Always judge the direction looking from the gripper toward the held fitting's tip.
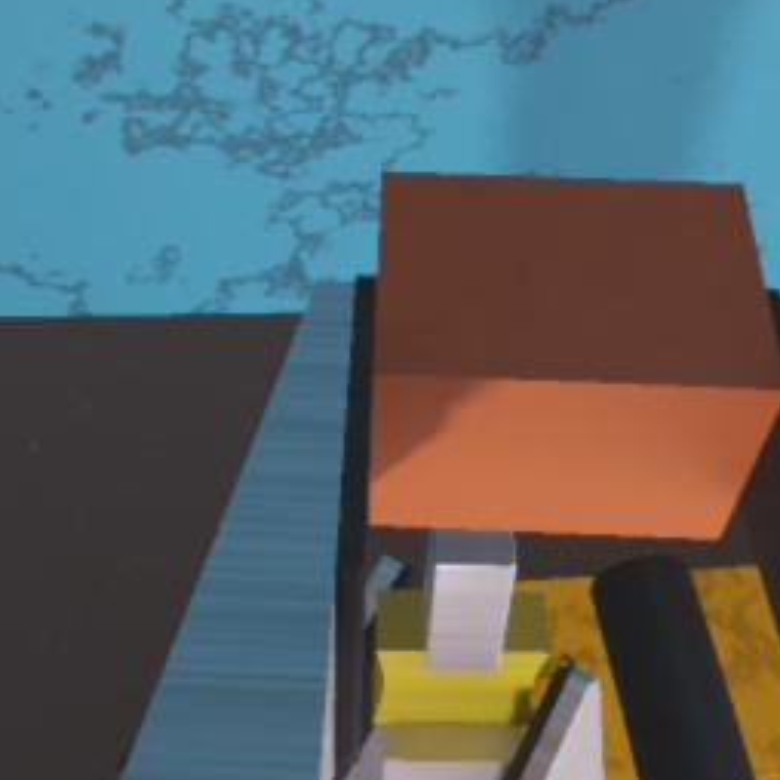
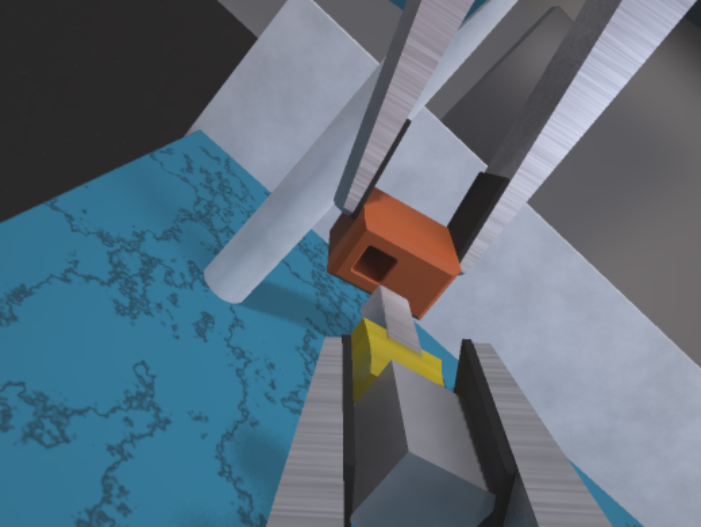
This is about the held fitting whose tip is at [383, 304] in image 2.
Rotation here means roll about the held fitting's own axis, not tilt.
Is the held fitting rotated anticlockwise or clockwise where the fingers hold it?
Clockwise
